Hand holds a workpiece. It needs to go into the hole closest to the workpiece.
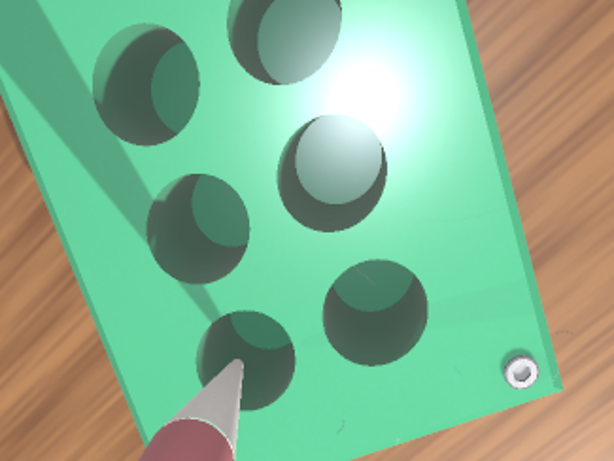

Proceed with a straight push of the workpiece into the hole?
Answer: Yes. It's lined up and straight, so slide it straight in.
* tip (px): (237, 365)
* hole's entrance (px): (245, 361)
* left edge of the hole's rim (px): (195, 359)
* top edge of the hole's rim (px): (247, 310)
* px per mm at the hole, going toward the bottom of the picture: 6.2
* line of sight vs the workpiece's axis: 13.5°
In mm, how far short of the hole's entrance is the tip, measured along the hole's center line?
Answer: Unclear from nearly end-on: about 0 to 11 mm. A side view would settle it.
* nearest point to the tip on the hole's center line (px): (240, 371)
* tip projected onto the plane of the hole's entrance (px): (241, 355)
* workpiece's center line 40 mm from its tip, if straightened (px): (203, 435)
